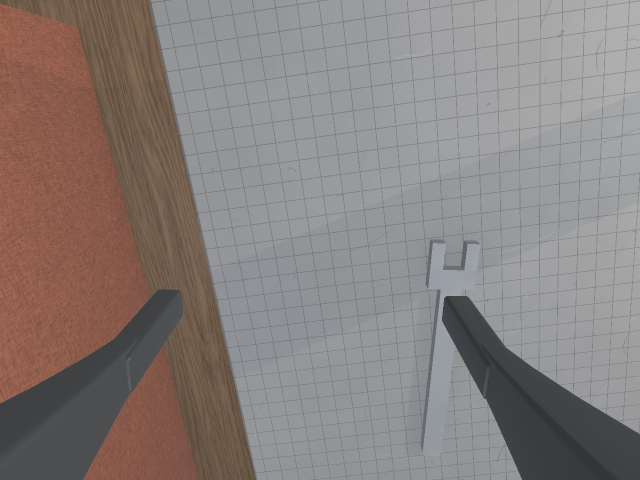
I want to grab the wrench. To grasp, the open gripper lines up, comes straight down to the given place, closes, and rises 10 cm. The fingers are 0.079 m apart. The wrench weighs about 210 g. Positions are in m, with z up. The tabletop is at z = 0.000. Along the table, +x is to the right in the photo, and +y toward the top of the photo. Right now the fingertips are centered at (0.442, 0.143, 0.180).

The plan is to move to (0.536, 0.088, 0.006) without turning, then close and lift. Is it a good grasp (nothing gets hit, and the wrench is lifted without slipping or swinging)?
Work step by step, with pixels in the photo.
Open fingertips: (396, 269) and (508, 271)
Their height above the table: 0.006 m
Way in: clear.
The fingers overlap it by 0.003 m from their tips.
Width at the pads: 0.032 m
Once gripped, the pads press on it head-on.
Weight: about 210 g
Center of mass: (442, 345), 0.061 m horizontally from the middle of where it's gripped
The pads can hold that.
Answer: Yes.

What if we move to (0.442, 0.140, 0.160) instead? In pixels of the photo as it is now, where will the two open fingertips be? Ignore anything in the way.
(200, 284) and (427, 289)

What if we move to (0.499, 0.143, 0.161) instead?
(364, 280) and (594, 285)

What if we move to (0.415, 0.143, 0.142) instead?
(143, 260) and (347, 264)
